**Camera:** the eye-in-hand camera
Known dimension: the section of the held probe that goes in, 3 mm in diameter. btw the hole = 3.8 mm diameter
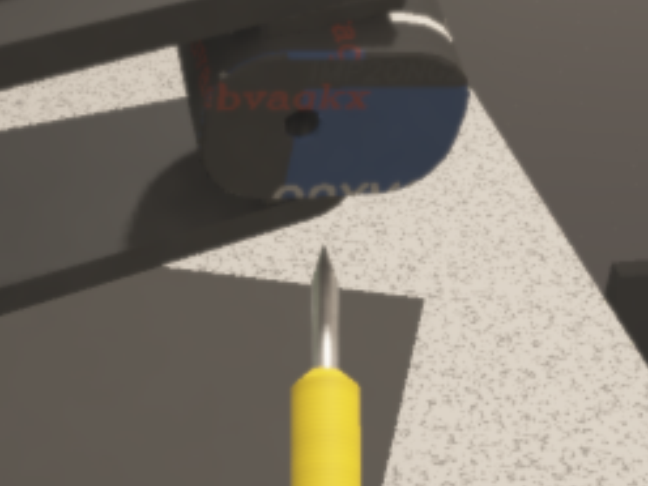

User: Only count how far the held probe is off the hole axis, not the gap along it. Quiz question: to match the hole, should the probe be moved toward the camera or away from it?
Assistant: Toward it
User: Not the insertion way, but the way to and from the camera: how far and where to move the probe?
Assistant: 11.9 mm closer to the camera
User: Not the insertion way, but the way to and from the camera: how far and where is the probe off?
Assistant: 11.9 mm too far from the camera
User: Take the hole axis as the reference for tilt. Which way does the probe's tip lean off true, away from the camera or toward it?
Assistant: Toward
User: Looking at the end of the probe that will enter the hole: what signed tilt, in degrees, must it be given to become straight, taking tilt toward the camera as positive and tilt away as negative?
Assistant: -4.3°
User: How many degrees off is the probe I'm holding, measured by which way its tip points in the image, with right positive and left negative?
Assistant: 12.6°
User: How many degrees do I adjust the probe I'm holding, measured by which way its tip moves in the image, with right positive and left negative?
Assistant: -12.6°
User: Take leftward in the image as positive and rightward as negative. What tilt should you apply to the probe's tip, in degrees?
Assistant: 12.6°
